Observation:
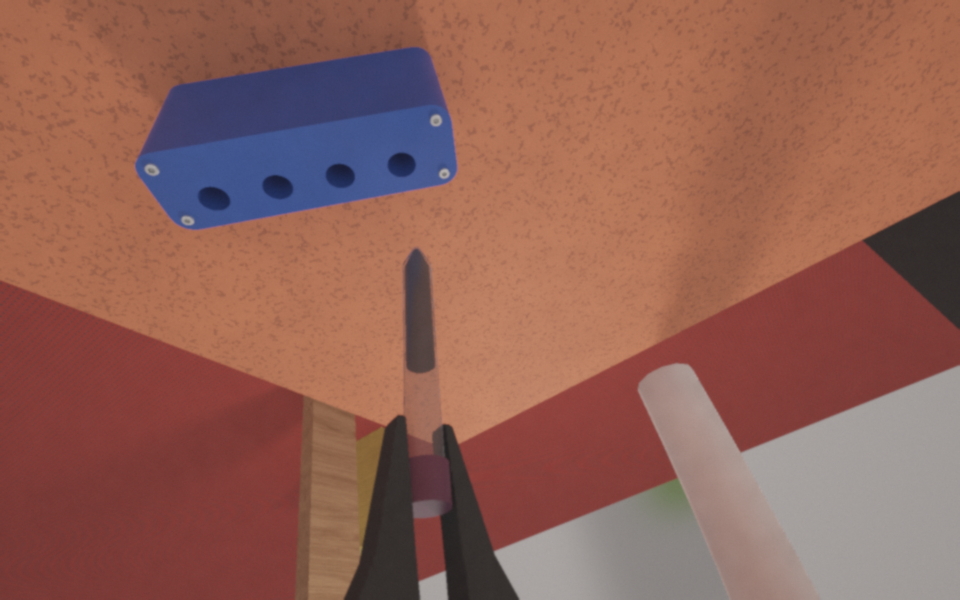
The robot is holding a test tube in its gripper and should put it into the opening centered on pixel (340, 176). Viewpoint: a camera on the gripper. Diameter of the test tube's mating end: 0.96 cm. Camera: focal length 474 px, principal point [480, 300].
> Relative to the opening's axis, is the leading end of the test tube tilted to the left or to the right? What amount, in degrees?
5° right
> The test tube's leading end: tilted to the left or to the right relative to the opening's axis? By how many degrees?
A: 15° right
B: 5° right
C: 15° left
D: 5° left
B
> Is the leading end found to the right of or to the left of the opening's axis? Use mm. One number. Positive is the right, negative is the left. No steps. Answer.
+23.6
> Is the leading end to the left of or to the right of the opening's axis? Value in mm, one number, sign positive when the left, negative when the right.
-23.6
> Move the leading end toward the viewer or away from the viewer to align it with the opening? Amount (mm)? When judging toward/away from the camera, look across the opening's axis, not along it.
6.7 mm toward
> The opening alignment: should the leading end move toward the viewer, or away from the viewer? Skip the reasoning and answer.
toward
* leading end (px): [416, 248]
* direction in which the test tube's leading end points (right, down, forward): [-0.11, -0.75, 0.65]
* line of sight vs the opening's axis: 34°
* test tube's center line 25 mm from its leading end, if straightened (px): [425, 303]
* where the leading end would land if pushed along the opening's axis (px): [405, 188]
